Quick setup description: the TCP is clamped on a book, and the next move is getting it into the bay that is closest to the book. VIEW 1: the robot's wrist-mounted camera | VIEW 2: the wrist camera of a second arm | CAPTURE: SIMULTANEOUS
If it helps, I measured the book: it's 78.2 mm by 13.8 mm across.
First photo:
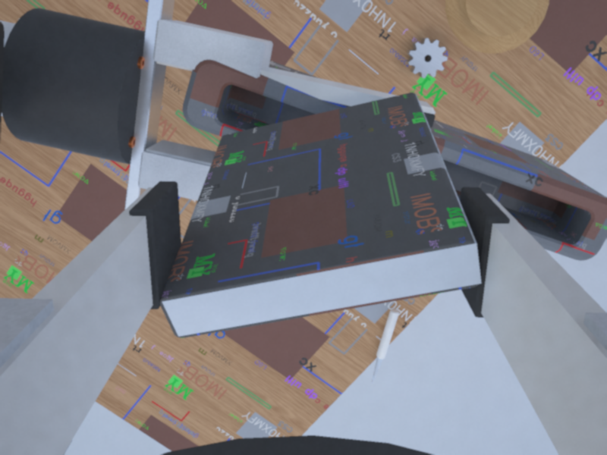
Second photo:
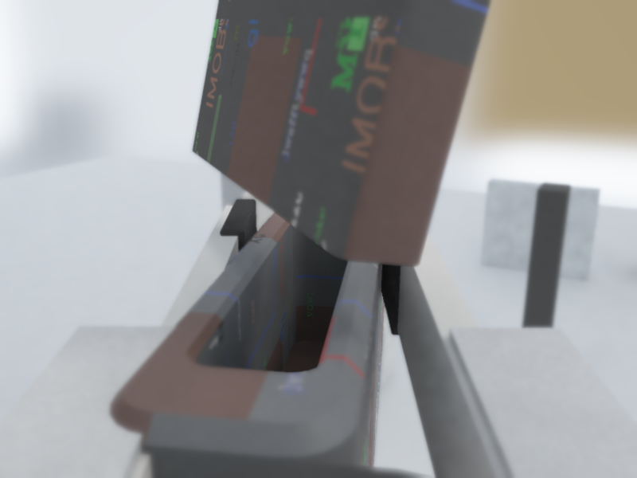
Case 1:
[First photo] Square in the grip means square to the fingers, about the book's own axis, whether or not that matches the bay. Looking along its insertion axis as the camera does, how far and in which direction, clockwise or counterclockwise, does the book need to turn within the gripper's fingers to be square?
It needs to turn 14° clockwise in the fingers.

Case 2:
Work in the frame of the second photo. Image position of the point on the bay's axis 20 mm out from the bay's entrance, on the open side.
(301, 161)

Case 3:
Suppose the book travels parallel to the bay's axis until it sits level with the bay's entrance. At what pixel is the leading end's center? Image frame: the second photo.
(277, 262)

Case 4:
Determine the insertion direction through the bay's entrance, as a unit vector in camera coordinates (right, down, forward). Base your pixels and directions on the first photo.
[0.03, -0.33, 0.94]

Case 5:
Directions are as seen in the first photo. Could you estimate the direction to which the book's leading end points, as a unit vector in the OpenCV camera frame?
[0.03, -0.52, 0.85]

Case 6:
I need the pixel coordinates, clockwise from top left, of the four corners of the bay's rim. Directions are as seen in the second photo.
(294, 214), (359, 217), (314, 370), (187, 361)

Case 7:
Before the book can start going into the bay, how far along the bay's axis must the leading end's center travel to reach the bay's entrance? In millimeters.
13.5 mm

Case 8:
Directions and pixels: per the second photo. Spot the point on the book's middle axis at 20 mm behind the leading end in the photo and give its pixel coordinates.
(299, 86)

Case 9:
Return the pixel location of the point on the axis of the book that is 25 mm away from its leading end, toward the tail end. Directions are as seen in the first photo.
(318, 157)

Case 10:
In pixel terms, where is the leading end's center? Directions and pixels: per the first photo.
(319, 130)

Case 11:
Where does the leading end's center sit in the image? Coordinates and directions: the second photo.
(276, 193)

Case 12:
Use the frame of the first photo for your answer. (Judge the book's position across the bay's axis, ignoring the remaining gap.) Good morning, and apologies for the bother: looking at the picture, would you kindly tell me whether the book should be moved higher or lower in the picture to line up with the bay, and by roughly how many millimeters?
Lower, by 4.2 mm

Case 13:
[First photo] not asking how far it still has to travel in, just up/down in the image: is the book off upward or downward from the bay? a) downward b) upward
b

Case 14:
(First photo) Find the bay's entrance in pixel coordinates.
(312, 134)

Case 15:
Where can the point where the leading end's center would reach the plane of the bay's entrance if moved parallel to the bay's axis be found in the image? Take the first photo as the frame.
(319, 124)

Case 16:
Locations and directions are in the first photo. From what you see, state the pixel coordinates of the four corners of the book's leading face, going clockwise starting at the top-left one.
(219, 135), (415, 91), (420, 124), (230, 166)

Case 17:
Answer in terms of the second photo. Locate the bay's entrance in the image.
(301, 266)

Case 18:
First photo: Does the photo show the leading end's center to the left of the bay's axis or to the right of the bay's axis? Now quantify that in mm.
2.9 mm right

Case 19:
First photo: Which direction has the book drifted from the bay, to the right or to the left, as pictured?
It has drifted to the right.

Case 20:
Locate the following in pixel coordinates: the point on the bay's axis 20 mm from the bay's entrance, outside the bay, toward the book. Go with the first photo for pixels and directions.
(311, 143)

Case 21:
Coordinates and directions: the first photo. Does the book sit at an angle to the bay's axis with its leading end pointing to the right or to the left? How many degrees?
0°

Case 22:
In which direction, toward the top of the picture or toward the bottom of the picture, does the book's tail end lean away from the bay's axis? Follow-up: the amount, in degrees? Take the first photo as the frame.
12° down

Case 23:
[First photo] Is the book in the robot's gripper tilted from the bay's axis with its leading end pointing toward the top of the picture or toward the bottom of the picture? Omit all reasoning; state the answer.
up

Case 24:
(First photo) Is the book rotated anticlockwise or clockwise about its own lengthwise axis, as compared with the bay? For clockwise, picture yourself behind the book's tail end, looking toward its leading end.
anticlockwise

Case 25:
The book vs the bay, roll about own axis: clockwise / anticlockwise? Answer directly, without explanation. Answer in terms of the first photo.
anticlockwise

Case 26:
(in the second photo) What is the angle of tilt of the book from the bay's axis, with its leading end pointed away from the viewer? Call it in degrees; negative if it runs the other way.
-2
